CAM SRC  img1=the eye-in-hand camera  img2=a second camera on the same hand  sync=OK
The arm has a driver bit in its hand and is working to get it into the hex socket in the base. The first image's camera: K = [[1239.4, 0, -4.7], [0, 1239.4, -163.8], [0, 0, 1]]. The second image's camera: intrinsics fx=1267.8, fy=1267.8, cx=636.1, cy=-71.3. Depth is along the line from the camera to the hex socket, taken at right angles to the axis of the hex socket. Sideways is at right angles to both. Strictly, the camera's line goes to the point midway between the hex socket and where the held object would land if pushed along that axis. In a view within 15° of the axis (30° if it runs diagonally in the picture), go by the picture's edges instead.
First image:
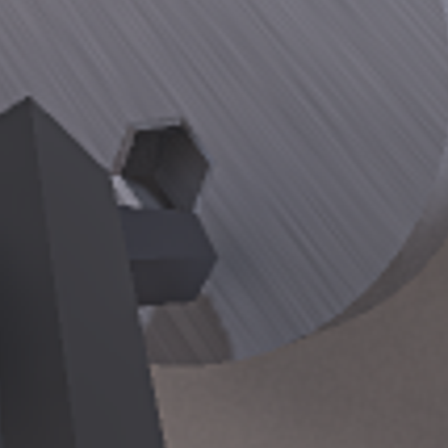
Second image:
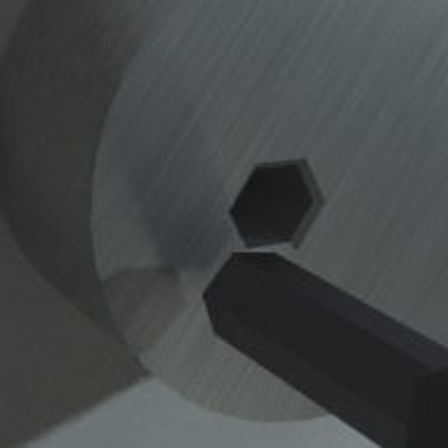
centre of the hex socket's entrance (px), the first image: [161, 169]
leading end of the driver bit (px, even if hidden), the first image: [173, 254]
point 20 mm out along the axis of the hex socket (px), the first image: [85, 164]
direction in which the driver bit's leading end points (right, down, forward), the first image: [0.45, 0.29, 0.84]
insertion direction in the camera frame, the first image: [0.46, 0.25, 0.85]
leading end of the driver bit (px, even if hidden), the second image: [241, 290]
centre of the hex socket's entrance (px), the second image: [276, 208]
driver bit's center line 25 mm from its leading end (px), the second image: [388, 381]
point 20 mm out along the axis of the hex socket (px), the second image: [380, 268]
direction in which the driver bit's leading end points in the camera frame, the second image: [-0.73, -0.12, 0.68]
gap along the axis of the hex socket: 5.5 mm
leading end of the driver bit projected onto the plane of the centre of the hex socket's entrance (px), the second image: [215, 272]
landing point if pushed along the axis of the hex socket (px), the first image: [192, 253]
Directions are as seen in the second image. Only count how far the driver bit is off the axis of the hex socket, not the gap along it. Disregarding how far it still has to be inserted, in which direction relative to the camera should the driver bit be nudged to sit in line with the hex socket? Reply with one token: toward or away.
away
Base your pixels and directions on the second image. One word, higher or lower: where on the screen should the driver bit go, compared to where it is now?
higher
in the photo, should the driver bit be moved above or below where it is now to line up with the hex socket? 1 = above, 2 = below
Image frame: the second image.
1
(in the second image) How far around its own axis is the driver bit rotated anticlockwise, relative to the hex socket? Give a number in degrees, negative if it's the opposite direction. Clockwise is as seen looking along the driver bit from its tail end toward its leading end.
-8.7
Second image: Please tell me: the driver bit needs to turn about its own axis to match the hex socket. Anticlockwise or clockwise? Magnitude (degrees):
anticlockwise, 8.7 degrees
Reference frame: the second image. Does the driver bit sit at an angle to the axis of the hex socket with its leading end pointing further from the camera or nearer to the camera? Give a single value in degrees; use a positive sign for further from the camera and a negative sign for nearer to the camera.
-1.2
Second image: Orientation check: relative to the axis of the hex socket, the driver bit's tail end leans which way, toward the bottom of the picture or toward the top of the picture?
up
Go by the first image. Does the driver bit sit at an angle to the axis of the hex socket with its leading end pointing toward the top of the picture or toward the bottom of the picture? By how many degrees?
down, 2.1 degrees
